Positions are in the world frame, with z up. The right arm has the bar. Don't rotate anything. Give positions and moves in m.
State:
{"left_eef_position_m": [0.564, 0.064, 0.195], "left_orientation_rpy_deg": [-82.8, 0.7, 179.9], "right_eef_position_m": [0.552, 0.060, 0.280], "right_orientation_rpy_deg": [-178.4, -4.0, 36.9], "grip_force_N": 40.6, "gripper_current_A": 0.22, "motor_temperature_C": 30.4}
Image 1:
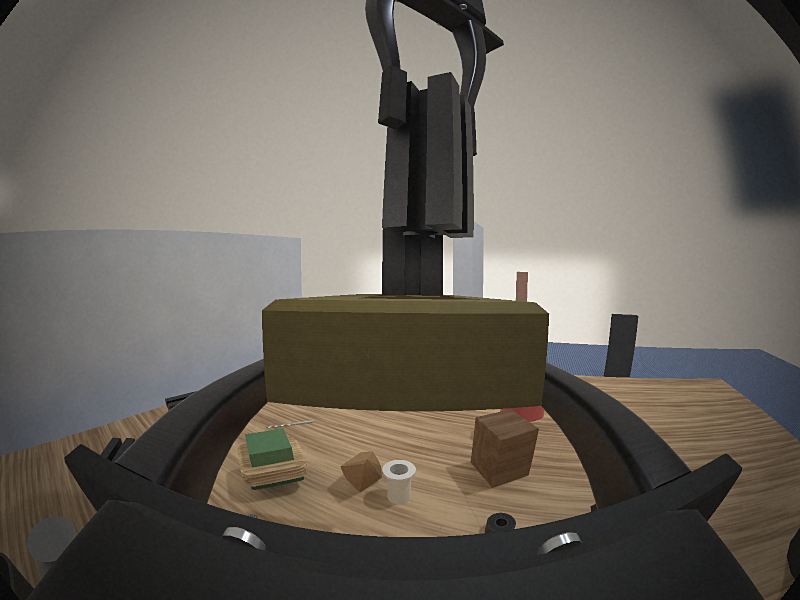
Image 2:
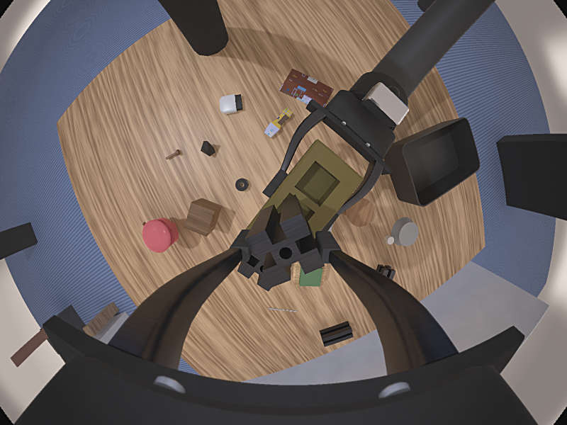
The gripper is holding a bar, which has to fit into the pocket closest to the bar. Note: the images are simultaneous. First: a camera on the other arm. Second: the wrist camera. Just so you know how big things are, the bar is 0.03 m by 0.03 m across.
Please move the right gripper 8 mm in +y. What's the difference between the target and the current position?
[0.000, 0.008, 0.000]
